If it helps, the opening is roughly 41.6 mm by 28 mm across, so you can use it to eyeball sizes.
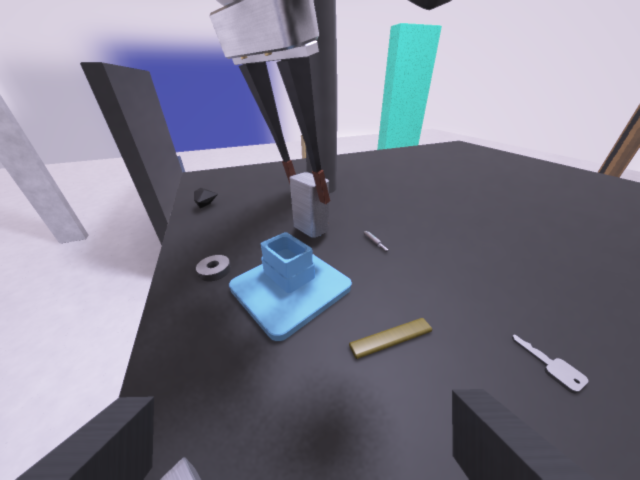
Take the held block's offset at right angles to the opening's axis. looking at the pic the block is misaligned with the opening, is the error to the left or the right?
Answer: to the right
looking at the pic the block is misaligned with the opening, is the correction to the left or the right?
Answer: to the left
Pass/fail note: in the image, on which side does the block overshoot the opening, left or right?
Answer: Right
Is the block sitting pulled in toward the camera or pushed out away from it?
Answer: Pushed out away from the camera, 22.4 mm.
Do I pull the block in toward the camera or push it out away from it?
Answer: Pull it in toward the camera, 22.4 mm.
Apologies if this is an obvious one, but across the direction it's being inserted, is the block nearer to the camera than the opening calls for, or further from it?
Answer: further
